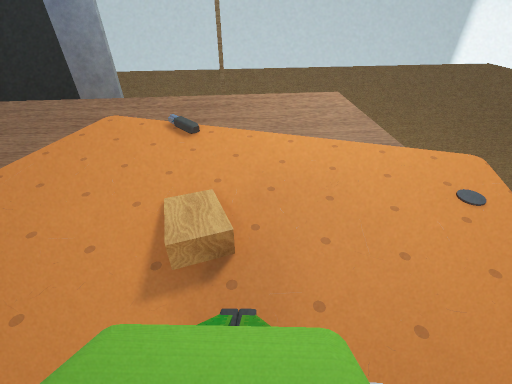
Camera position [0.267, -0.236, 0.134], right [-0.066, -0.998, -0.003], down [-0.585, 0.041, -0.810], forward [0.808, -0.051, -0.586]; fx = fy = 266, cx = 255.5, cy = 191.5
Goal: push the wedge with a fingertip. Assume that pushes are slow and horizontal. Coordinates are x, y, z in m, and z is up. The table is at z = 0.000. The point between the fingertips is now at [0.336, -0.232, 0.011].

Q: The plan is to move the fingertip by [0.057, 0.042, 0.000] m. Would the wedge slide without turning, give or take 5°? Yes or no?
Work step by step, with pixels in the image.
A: The push goes from [238, 316] to [171, 234].
In the image, it goes mostly up.
The center of mass is at [196, 224].
The push's line passes left of the center of mass.
Pushing up, left of the center of mass, turns it clockwise.
Answer: No

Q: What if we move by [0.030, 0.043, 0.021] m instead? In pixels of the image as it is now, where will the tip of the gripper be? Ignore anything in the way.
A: [152, 243]

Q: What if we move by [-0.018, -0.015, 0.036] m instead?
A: [277, 307]

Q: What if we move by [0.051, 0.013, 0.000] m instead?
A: [217, 239]

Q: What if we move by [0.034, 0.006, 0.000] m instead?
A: [227, 260]

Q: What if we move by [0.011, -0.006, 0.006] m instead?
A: [249, 287]
